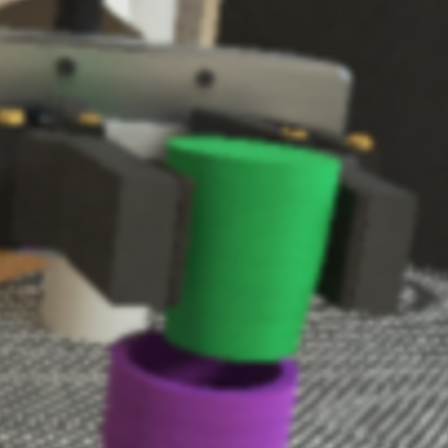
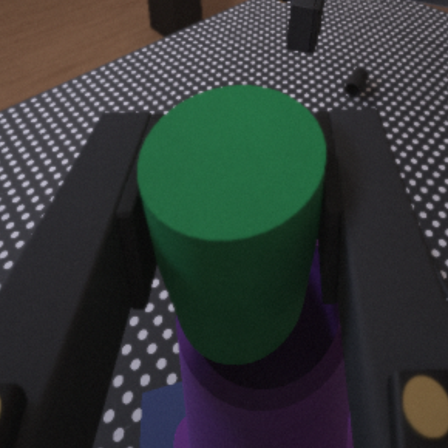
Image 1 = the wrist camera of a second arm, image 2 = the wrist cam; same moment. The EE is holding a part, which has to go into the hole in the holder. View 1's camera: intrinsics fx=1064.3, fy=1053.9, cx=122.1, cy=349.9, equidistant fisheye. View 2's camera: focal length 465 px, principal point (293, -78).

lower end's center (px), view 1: (230, 339)
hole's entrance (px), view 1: (204, 359)
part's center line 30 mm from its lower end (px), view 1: (251, 171)
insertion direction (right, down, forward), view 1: [-0.10, 0.93, 0.35]
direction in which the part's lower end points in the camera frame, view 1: [-0.09, 0.95, 0.30]
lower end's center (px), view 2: (241, 285)
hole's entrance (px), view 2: (266, 295)
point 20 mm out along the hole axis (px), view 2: (264, 215)
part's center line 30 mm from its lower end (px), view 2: (234, 165)
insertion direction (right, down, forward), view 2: [0.00, 0.95, 0.31]
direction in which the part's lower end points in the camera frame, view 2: [0.00, 0.93, 0.36]
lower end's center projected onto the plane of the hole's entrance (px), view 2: (242, 299)
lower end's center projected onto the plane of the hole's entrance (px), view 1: (228, 357)

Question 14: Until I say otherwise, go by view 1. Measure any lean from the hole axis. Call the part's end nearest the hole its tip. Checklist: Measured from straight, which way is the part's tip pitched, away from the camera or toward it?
The tip is pitched 3° toward the camera.

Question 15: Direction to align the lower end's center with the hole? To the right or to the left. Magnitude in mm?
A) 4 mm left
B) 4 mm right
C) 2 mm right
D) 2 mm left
A

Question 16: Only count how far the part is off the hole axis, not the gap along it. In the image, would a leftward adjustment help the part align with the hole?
Yes

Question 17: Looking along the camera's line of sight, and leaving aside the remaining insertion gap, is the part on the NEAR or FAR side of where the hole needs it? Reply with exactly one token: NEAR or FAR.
FAR

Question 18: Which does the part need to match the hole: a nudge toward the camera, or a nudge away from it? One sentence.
It needs a nudge toward the camera.

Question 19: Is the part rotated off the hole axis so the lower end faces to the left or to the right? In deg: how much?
right, 1°
